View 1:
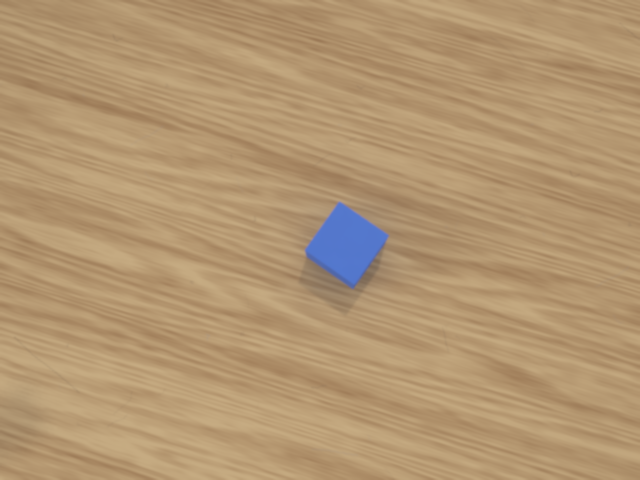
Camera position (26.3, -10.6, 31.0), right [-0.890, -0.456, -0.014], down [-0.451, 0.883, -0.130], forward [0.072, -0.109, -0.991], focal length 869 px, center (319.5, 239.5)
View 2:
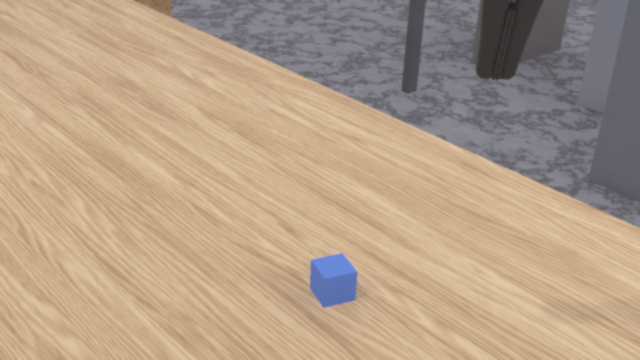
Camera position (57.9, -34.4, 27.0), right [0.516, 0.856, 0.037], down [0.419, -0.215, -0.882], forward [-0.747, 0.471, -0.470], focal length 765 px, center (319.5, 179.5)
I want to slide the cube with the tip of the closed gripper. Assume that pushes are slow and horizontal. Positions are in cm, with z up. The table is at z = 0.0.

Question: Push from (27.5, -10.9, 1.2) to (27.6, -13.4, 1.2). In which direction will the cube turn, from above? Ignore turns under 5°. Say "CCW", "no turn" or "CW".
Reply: no turn
